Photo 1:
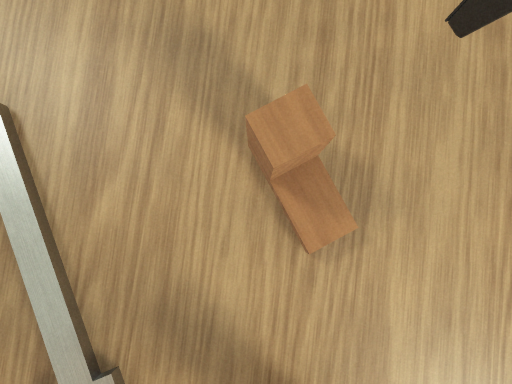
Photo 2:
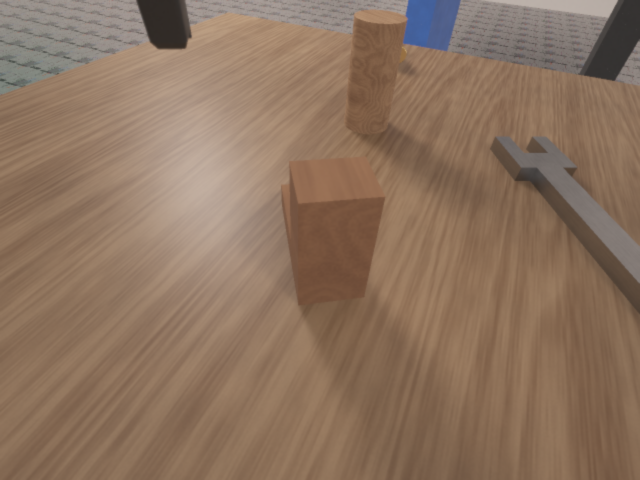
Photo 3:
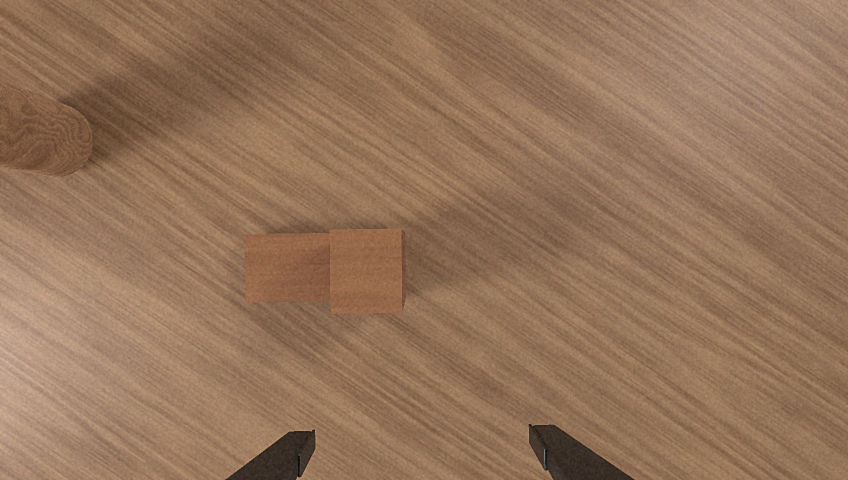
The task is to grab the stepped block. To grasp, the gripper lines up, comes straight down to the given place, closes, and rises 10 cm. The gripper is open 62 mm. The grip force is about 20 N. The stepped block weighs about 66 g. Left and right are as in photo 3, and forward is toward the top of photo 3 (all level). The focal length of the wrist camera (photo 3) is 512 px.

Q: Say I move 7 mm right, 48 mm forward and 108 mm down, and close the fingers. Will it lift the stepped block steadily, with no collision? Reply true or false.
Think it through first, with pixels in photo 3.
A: Open fingertips: (372, 262) and (495, 259)
Their height above the table: 31 mm
Way in: a finger hits the stepped block at (363, 271).
Answer: false
